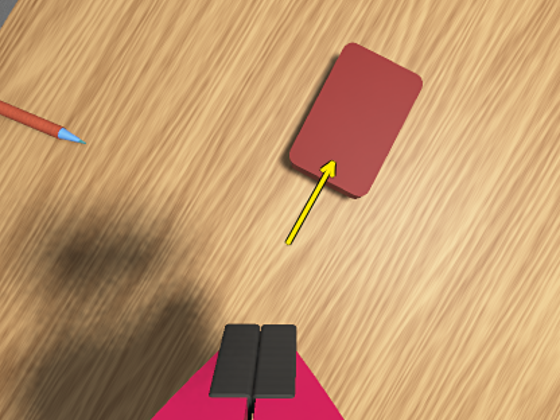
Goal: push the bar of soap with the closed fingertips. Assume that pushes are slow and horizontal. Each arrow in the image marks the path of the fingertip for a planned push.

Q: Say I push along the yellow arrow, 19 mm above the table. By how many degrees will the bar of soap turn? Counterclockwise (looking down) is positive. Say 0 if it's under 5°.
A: 0
